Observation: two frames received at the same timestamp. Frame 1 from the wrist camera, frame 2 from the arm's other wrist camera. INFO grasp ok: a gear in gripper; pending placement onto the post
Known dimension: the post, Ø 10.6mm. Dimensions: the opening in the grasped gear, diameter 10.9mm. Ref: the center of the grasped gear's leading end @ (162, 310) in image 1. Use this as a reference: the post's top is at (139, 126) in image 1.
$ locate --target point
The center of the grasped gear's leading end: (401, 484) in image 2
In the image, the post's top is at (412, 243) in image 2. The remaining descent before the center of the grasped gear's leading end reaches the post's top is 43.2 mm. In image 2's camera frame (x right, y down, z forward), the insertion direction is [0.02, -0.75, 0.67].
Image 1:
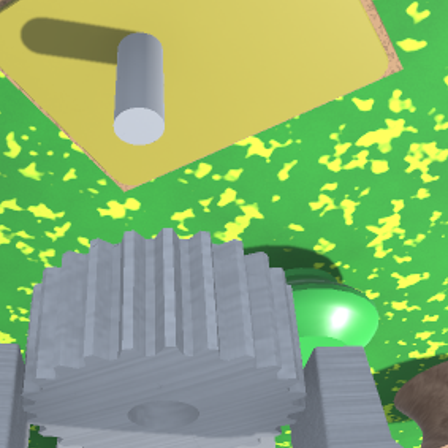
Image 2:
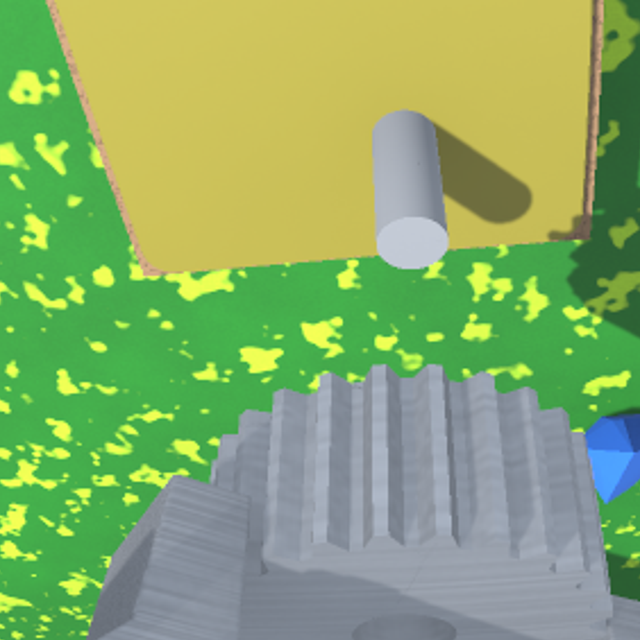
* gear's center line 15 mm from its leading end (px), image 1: (163, 391)
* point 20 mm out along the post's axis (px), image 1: (137, 200)
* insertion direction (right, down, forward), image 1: [0.04, -0.75, 0.66]
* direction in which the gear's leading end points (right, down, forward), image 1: [0.03, -0.75, 0.66]
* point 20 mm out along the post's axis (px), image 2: (420, 347)
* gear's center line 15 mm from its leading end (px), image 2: (403, 601)
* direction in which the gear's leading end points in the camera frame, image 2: [0.03, -0.75, 0.66]
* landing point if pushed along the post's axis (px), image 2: (389, 228)
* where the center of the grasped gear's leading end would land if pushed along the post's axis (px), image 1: (160, 130)

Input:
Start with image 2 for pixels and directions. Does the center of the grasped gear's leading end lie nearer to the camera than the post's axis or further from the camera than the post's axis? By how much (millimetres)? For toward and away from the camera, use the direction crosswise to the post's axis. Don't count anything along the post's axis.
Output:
nearer, 3 mm

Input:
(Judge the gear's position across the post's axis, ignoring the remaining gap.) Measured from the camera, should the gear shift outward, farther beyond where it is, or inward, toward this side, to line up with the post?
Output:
Outward

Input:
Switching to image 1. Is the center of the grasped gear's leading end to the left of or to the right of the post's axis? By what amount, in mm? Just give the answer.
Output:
right, 4 mm
